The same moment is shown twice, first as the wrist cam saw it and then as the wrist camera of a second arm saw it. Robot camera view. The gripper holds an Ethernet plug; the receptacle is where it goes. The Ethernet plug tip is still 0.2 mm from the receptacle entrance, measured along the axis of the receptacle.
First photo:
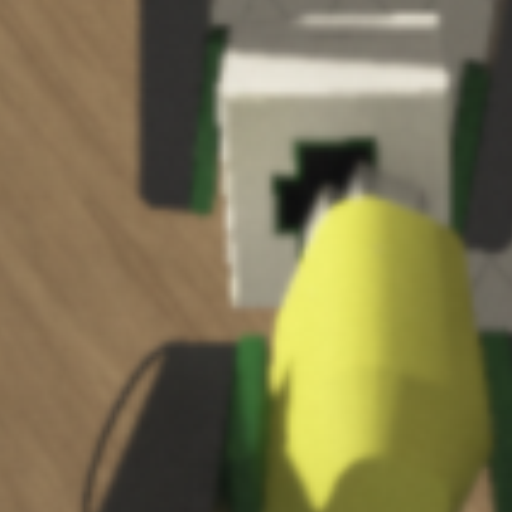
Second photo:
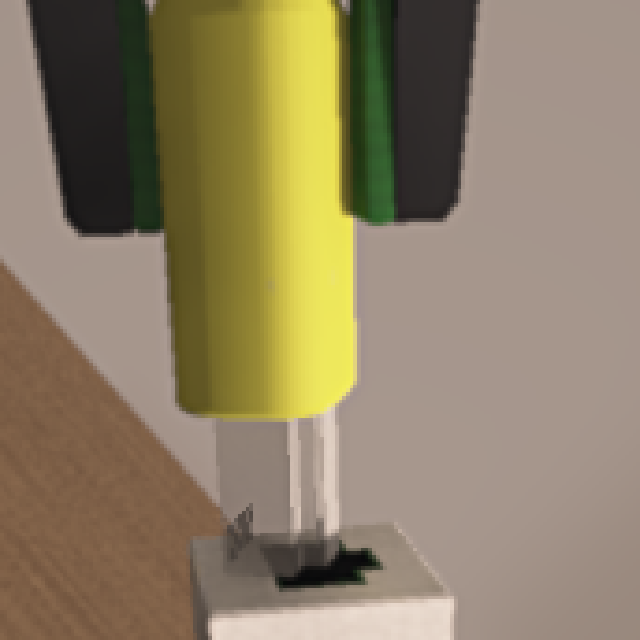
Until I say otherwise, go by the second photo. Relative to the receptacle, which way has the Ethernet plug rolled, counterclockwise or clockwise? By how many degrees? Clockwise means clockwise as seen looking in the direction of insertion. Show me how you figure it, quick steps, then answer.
Across its tip, its midline runs from (231, 554) to (321, 559)
Matched to the receptacle, that would run from (229, 560) to (321, 553)
So it's rolled about 24° clockwise
Answer: clockwise, 24°

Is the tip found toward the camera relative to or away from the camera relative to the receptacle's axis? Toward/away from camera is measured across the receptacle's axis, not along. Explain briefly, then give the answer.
The second photo: tip at (275, 557), receptacle at (311, 564)
The first photo: tip at (369, 226), receptacle at (337, 203)
Let g be the gap along the axis, d the offset away from the second photo's camera, and s the offset to the right in the second photo
s ≈ -3.3 mm
In the second photo it looks 0.8 mm out along the axis: 0.95 g + 0.32 d = 0.8
In the first photo it looks 2.2 mm out along the axis: 0.39 g + 0.92 d - 0.09 s = 2.2
Solving: g = 0.2 mm, d = 2.0 mm
Answer: away
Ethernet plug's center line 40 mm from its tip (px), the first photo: (375, 442)
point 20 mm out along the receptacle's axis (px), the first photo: (336, 296)
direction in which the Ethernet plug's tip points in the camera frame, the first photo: [-0.02, -0.49, 0.87]
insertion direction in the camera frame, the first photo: [-0.02, -0.49, 0.87]
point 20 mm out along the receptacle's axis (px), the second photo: (304, 345)
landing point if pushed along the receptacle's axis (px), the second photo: (275, 558)
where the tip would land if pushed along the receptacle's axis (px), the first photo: (369, 226)
